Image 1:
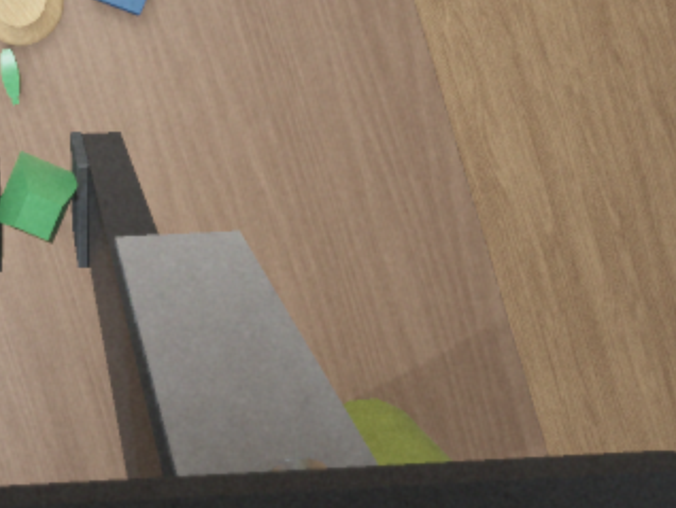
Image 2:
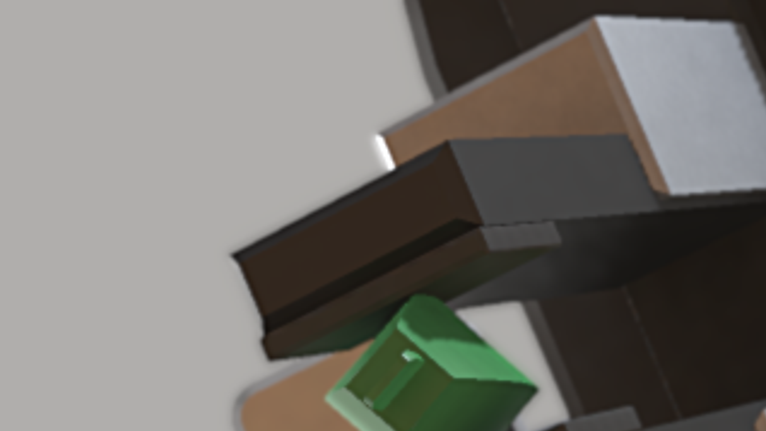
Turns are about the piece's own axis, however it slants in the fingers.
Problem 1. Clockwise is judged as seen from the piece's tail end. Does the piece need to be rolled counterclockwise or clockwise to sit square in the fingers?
counterclockwise
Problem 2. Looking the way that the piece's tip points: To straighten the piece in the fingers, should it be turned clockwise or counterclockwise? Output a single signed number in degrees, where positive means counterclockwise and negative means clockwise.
26
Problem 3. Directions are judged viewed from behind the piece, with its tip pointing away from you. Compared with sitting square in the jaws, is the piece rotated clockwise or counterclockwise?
clockwise
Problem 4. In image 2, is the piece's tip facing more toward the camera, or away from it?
toward
